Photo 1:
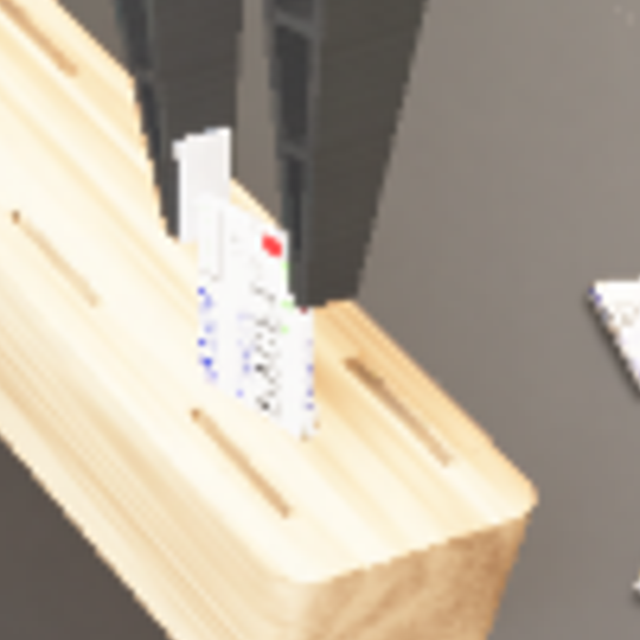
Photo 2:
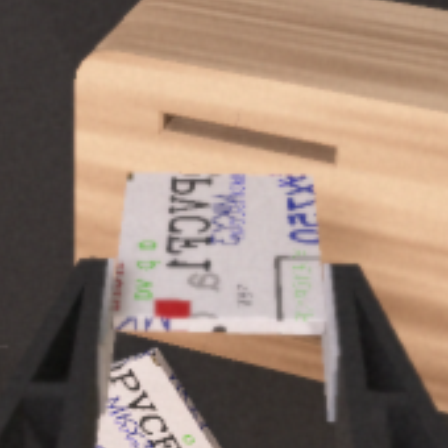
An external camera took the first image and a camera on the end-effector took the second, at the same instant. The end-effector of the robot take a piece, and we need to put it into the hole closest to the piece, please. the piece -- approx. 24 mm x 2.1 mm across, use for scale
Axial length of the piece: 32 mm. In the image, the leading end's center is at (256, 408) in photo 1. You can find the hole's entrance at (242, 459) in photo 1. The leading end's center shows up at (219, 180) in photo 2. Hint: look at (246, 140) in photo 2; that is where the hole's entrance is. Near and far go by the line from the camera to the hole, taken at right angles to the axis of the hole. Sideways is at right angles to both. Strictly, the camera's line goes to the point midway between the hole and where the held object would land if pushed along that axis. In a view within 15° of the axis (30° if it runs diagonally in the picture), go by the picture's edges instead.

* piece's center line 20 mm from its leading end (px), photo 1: (255, 292)
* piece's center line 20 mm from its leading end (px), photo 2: (218, 266)
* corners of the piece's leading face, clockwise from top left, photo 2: (127, 171), (312, 175), (312, 189), (127, 185)
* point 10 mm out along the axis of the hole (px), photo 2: (223, 174)
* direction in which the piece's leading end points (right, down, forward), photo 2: [0.06, -0.41, 0.91]
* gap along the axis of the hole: 11 mm
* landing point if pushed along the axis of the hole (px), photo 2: (246, 140)
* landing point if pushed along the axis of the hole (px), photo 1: (242, 459)

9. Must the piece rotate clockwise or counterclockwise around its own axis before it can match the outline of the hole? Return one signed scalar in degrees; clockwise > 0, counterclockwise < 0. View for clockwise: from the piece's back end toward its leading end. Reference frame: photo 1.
1.4

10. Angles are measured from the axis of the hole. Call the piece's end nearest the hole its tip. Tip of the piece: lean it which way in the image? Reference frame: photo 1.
Left

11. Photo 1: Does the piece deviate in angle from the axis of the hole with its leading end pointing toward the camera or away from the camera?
toward

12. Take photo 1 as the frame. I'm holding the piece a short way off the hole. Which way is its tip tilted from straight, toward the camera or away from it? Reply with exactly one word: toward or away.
toward

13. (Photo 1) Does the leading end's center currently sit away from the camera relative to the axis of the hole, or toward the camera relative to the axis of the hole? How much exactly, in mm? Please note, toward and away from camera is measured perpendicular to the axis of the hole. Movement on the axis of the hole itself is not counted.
0 mm
